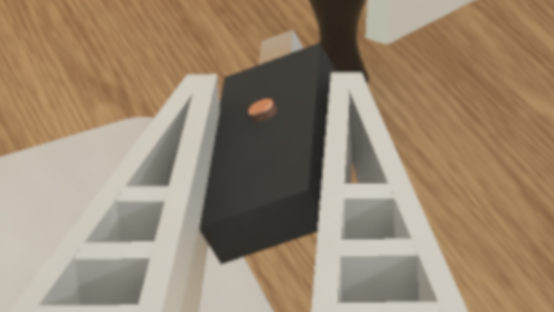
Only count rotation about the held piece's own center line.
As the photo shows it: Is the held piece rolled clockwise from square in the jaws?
No

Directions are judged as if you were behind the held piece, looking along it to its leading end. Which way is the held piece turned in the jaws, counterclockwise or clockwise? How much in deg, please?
23° counterclockwise

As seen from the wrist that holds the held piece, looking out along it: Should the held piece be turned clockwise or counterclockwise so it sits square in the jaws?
Clockwise
